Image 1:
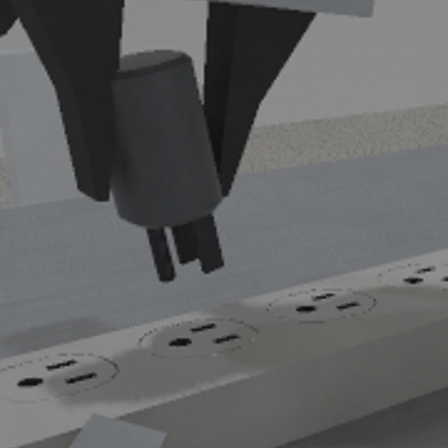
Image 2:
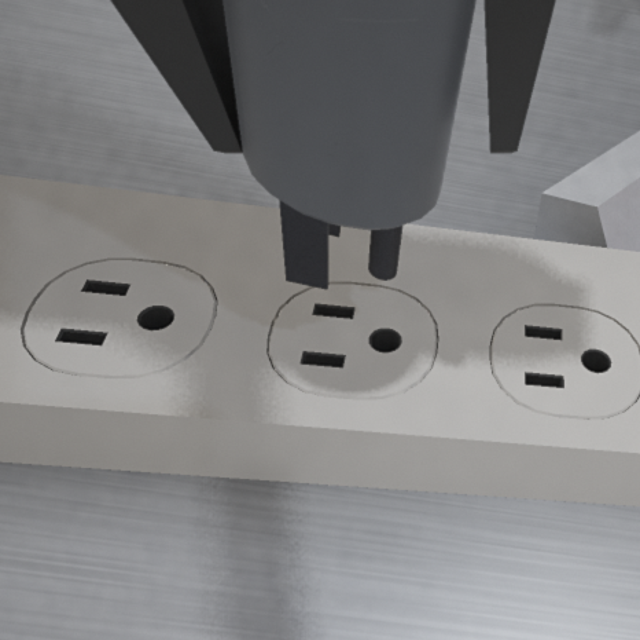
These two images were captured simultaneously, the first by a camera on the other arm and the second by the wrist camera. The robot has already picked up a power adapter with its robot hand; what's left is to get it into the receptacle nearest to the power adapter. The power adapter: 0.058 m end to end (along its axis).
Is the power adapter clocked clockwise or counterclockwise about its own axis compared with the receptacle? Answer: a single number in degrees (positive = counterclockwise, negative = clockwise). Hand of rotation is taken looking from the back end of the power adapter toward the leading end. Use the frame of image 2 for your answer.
1

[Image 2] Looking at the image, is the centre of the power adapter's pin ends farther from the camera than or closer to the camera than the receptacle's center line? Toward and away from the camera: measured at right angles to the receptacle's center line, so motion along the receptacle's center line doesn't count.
closer

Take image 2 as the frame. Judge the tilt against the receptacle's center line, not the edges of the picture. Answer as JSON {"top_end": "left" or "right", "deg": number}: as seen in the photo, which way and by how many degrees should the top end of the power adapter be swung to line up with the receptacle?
{"top_end": "left", "deg": 9}

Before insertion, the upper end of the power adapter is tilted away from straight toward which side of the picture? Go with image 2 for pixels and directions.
Right
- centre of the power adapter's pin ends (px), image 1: x=186, y=272
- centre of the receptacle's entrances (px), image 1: x=198, y=337
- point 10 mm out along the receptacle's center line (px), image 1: x=195, y=303
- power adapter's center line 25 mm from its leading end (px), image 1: x=165, y=185
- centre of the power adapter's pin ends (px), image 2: x=346, y=264
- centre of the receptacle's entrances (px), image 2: x=355, y=337
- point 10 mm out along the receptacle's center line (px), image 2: x=348, y=298
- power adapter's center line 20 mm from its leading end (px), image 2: x=350, y=147
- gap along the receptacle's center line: 19.0 mm
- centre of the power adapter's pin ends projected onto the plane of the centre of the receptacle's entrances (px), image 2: x=359, y=343
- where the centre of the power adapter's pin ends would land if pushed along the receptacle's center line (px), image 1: x=192, y=337

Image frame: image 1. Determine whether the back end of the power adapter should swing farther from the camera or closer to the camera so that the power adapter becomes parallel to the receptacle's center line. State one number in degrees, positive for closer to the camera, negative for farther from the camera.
-5
